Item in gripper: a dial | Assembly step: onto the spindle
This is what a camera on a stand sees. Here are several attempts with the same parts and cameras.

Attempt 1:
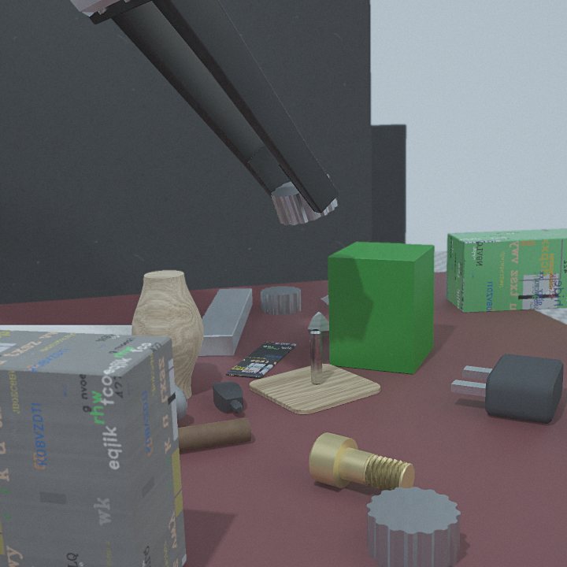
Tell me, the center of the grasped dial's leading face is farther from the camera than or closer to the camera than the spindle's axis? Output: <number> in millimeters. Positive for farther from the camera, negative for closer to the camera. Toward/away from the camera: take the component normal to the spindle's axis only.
-2.3
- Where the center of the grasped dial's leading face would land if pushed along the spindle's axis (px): (311, 331)

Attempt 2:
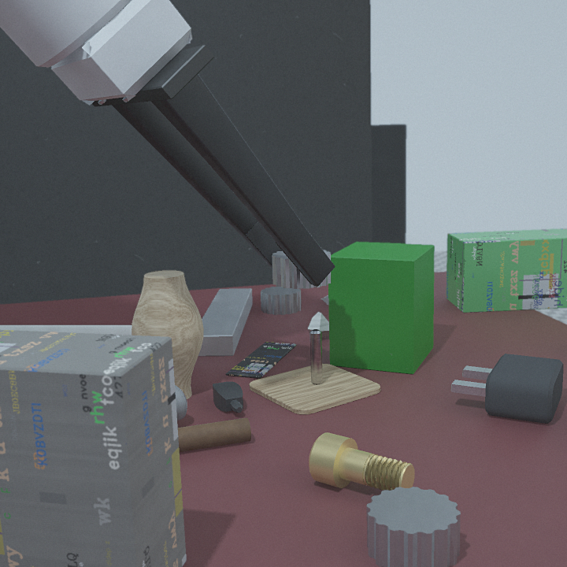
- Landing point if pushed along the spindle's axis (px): (303, 330)

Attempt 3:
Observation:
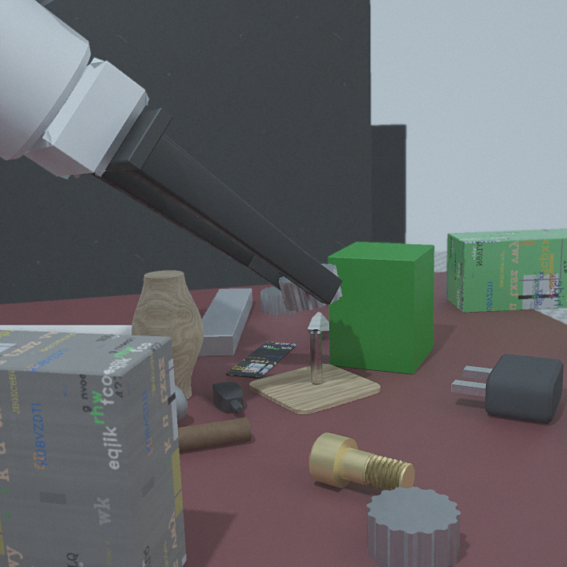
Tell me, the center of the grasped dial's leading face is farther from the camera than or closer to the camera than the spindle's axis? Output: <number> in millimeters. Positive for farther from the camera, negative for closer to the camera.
-3.4
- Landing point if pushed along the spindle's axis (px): (314, 332)

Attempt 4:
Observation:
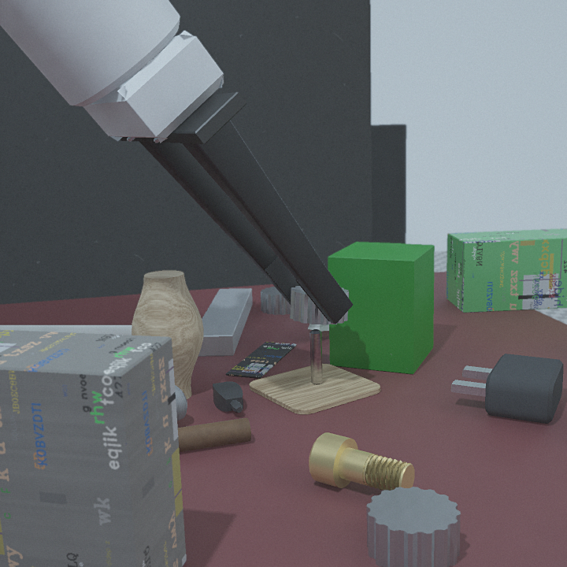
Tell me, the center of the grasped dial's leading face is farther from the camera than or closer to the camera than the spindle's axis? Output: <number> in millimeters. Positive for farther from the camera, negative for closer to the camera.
1.1
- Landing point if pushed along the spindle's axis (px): (318, 329)
